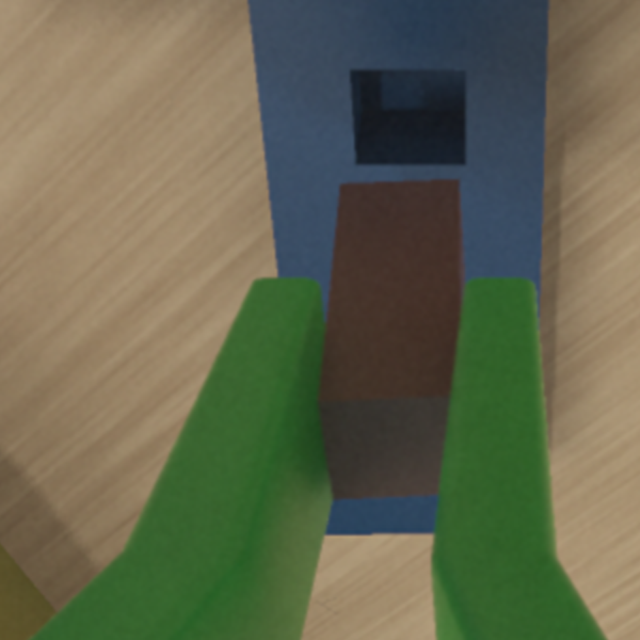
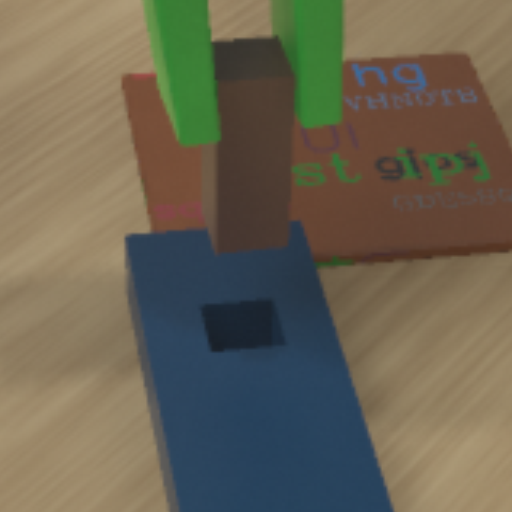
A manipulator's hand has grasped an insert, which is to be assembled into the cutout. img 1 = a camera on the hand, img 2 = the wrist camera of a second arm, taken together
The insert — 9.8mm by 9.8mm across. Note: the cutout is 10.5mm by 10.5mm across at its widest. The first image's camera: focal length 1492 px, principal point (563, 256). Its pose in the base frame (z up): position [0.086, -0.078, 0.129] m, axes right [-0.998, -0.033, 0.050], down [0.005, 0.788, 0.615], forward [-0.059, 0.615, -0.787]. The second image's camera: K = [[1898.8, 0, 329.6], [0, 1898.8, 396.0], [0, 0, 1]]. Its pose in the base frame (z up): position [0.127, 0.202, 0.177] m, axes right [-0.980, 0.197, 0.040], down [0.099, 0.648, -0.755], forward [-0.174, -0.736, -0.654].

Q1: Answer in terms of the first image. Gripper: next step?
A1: Twist the insert 2 degrees clockwise, as seen from its back end. Then slide it straight in.

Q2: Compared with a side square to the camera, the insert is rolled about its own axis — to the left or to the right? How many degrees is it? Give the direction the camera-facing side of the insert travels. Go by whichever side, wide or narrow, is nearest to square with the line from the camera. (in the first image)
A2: Left, 6 degrees
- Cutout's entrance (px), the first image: (409, 118)
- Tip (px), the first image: (404, 228)
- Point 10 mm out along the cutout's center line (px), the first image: (406, 180)
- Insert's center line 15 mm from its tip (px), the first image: (399, 346)
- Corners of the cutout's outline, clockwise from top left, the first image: (349, 69), (465, 69), (466, 165), (355, 165)
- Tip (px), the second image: (244, 228)
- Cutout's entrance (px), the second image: (242, 324)
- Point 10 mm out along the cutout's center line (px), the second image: (243, 267)
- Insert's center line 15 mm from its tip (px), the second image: (246, 133)
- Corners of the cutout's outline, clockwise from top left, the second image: (199, 305), (273, 298), (286, 345), (210, 352)
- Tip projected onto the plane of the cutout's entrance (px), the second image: (243, 326)
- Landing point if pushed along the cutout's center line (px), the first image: (410, 121)
